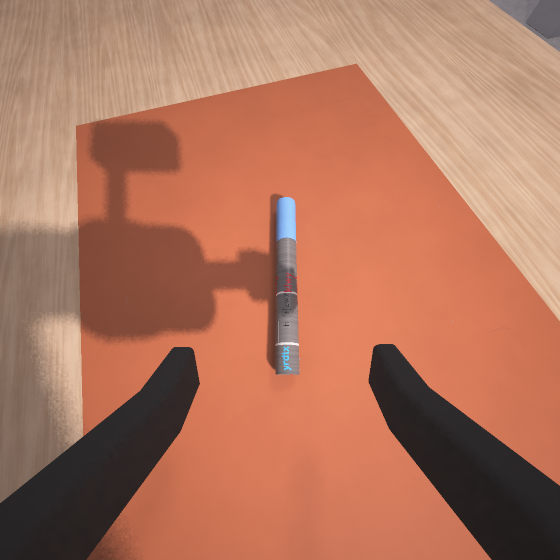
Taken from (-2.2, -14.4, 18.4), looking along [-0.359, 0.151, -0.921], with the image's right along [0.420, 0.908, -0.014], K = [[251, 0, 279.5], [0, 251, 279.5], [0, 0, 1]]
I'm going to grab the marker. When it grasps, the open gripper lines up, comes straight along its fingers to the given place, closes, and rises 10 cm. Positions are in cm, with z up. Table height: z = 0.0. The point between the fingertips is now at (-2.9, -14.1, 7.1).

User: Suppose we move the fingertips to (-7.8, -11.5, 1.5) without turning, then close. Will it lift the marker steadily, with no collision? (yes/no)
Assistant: yes

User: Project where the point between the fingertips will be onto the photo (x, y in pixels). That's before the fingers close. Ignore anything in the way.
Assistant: (287, 290)

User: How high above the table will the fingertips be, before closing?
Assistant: 1.5 cm
